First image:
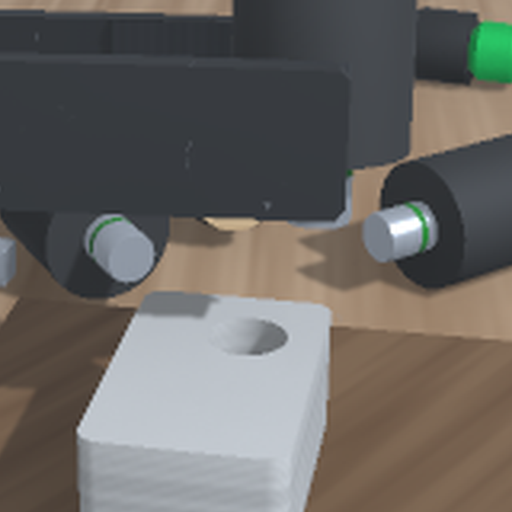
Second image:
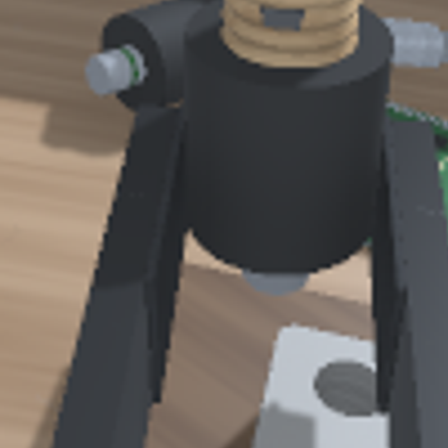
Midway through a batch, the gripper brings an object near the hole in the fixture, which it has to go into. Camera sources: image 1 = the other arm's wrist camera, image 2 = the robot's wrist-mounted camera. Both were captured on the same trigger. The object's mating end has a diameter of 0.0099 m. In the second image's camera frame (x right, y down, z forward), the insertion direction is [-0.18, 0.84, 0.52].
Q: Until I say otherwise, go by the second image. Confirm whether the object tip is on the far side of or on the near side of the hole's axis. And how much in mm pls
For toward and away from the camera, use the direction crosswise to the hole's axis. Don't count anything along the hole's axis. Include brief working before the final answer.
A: The second image: lower end at (276, 273), hole at (351, 388)
The first image: lower end at (316, 219), hole at (247, 336)
Let g be the gap along the axis, d the offset away from the second image's camera, and s the offset to the right in the second image
s ≈ -14.9 mm
In the second image it looks 12.7 mm out along the axis: 0.69 g + 0.72 d + 0.05 s = 12.7
In the first image it looks 17.1 mm out along the axis: 0.89 g - 0.1 d - 0.45 s = 17.1
Solving: g = 12.4 mm, d = 6.8 mm
So: Far side, 6.8 mm
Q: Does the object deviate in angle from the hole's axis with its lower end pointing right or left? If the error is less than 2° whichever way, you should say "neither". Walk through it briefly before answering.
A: Lower end at (276, 273)
30 mm back along its center line: (286, 97)
If it were straight, that would be at (314, 101)
The difference has a component of 28.0 px left
At about 7.75 px/mm, that's 28.0 / 7.75 = 3.6 mm
Its rear end leans asin(3.6 / 30) = 7° that way, so its lower end points right
So: Right
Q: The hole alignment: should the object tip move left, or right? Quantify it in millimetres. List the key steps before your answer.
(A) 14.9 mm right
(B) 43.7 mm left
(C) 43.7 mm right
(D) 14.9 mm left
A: Lower end at (276, 273), hole at (351, 388)
Gap along the axis ≈ 12.4 mm
Pushed straight in, it lands at (263, 332)
Its miss has a component of 99.9 px left
Scale that way ≈ 6.69 px/mm
Offset = 99.9 / 6.69 = 14.9 mm
So: A
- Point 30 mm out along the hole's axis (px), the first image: (250, 137)
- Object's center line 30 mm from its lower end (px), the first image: (324, 15)
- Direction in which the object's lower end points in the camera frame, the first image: [-0.02, 0.96, 0.29]
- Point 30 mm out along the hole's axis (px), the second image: (398, 235)
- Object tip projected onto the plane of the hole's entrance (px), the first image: (314, 296)
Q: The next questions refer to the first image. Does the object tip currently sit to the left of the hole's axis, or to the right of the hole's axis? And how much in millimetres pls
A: Right, 9.5 mm
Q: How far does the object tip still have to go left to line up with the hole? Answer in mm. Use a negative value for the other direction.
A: 9.5
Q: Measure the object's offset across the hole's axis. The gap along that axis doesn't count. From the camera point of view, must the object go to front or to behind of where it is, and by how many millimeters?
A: To front, 13.4 mm
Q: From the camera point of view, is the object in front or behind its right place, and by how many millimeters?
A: Behind, 13.4 mm
